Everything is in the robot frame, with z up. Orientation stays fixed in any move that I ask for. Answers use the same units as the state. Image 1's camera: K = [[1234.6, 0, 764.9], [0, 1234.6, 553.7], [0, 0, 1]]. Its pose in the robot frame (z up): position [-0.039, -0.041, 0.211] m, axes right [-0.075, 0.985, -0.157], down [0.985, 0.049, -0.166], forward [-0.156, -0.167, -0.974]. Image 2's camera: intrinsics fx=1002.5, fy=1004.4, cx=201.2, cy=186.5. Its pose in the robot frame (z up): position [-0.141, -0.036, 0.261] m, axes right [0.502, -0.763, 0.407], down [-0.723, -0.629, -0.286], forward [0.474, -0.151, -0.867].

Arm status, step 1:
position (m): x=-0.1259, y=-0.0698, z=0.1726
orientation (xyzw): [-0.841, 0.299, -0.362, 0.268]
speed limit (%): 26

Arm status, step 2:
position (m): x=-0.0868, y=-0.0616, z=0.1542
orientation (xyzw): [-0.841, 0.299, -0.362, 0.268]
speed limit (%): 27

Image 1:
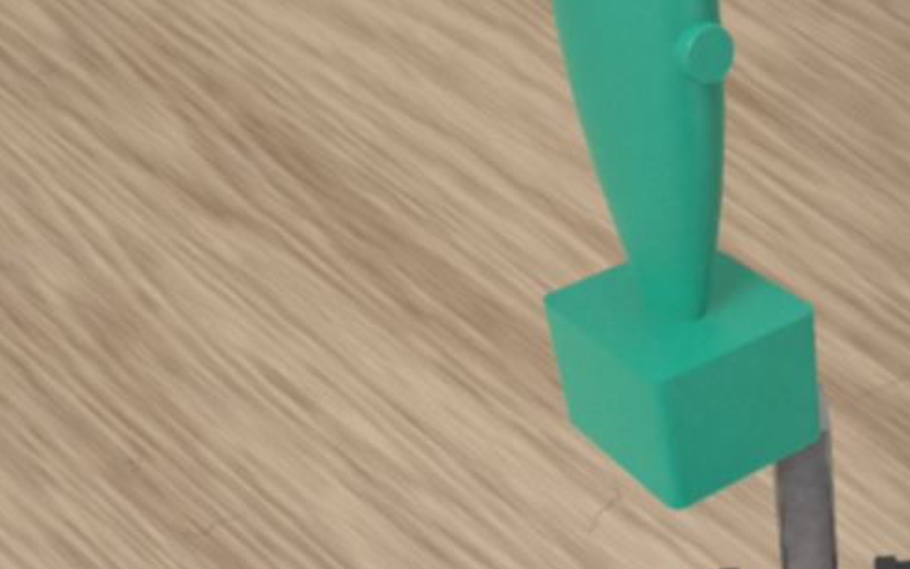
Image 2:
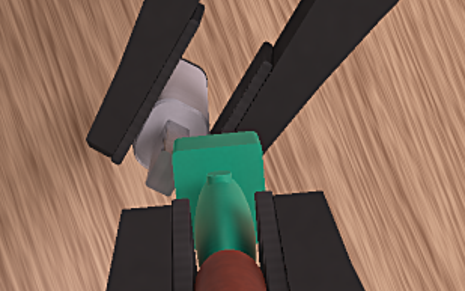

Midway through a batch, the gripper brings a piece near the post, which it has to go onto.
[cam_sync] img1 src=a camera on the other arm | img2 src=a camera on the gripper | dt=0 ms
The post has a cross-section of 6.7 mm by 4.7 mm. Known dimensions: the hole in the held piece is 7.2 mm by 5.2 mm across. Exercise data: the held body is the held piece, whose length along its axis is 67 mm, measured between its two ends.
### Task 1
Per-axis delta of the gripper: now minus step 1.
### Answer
x=0.0391, y=0.0082, z=-0.0184

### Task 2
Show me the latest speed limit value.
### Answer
27%

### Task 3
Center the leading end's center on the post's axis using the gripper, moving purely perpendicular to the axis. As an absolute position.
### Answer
x=-0.0905, y=-0.0544, z=0.1512
